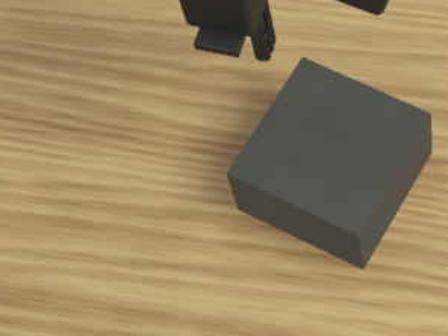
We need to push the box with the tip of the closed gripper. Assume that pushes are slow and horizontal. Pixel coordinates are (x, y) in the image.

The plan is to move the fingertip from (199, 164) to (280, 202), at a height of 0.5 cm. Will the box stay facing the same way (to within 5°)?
No

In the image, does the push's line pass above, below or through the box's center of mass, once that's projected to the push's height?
Below it

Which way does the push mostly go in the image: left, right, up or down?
right
